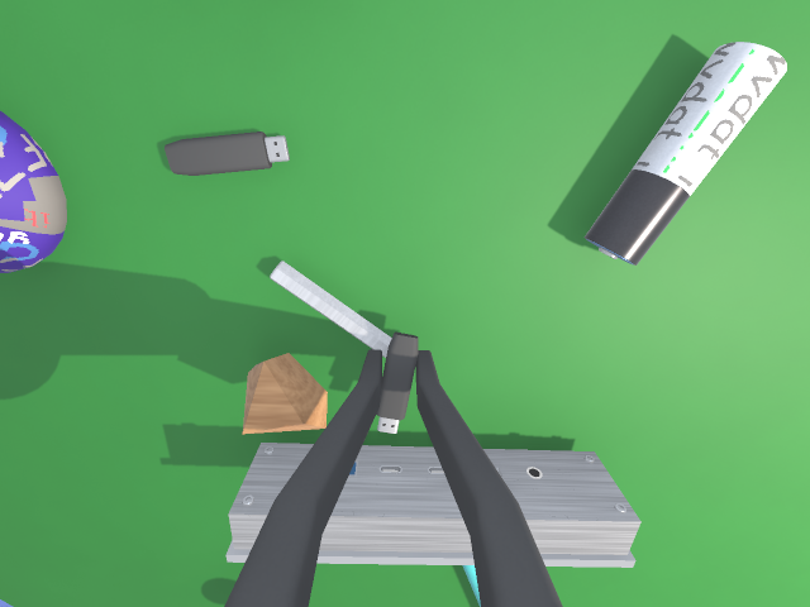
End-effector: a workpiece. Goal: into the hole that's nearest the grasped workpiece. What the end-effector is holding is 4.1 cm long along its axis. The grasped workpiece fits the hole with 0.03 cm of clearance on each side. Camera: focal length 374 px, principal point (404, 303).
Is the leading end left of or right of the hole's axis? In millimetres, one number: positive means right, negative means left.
-2
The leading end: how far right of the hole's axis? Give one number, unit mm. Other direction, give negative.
-2
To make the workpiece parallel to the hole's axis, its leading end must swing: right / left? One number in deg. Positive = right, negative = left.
8
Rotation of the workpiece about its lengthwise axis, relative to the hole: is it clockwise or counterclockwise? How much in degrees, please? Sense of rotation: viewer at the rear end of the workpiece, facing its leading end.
1° clockwise
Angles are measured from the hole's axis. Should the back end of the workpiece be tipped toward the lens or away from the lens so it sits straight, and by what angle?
Toward the lens, 14°
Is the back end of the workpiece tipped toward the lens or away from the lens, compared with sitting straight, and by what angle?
Away from the lens, 14°
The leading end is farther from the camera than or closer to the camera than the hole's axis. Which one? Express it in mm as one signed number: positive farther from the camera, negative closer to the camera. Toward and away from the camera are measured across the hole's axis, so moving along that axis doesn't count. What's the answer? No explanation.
-3
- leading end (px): (387, 431)
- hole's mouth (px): (390, 469)
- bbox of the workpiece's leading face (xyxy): [377, 428, 396, 434]
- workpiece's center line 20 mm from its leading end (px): (396, 385)
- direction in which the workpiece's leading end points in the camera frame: [-0.19, 0.97, 0.14]
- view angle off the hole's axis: 44°
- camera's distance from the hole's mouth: 18.0 cm
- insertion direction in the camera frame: [-0.06, 0.93, 0.37]
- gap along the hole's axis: 23 mm
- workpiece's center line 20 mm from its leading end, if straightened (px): (389, 390)
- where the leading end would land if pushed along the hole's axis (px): (384, 473)
